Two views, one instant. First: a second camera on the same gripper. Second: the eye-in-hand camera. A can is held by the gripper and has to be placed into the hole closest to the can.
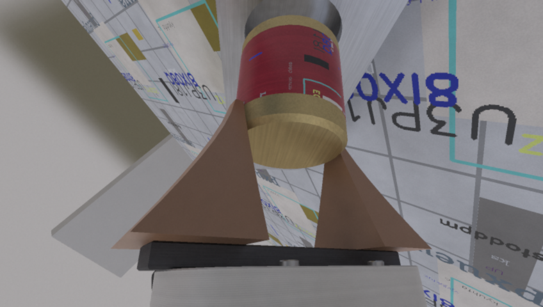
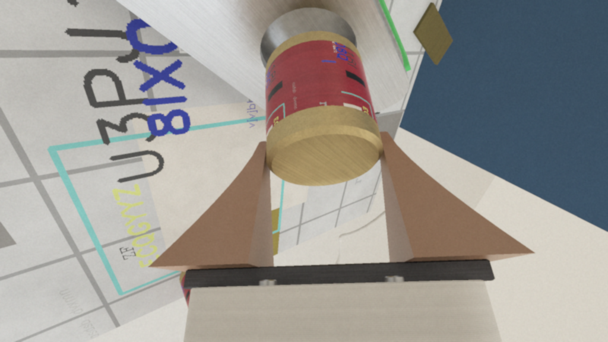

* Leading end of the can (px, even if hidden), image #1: (289, 54)
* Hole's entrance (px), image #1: (292, 36)
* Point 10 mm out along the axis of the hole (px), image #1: (293, 51)
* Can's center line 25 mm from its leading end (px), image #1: (289, 97)
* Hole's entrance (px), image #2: (308, 55)
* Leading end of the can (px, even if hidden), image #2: (313, 72)
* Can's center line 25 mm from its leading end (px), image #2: (318, 113)
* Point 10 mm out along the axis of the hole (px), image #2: (309, 69)
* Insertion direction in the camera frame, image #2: [-0.04, -0.90, 0.43]
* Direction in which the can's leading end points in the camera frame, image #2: [-0.07, -0.89, 0.45]
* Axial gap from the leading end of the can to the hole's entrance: 12.6 mm
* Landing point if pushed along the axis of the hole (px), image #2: (312, 53)
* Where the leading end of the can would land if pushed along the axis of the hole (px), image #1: (289, 36)

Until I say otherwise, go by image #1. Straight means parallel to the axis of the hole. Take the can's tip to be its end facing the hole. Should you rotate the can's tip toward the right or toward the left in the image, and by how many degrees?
Toward the left, 2°

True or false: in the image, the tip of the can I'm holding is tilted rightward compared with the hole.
True

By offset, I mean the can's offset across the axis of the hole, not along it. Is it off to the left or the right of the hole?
left

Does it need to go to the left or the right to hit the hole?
right
